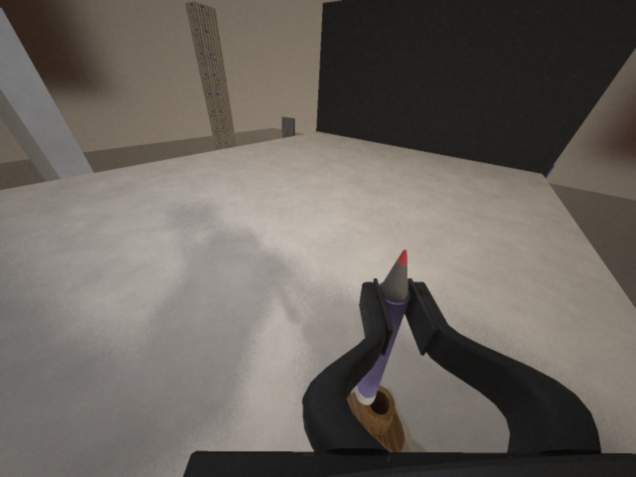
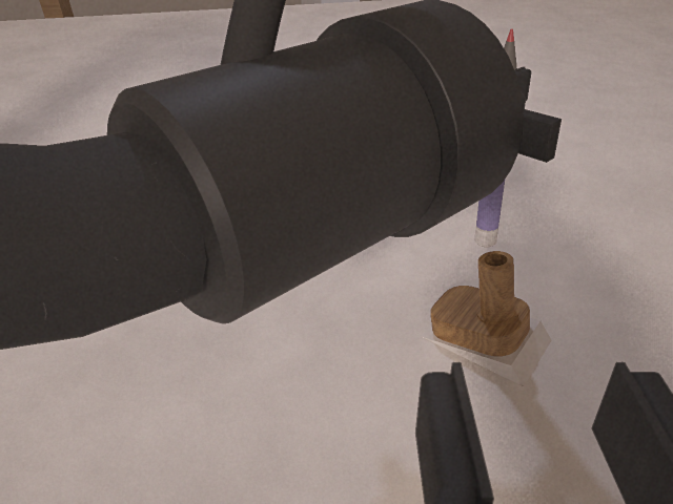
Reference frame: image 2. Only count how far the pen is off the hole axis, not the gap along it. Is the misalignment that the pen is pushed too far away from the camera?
Yes

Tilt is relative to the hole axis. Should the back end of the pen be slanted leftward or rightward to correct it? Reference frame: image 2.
It should be slanted leftward.

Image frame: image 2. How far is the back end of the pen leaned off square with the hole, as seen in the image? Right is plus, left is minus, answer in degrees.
8.0°

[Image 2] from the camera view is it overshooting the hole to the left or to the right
to the left

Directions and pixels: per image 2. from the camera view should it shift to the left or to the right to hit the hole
to the right

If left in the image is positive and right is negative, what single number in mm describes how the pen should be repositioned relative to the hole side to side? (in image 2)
-4.7 mm
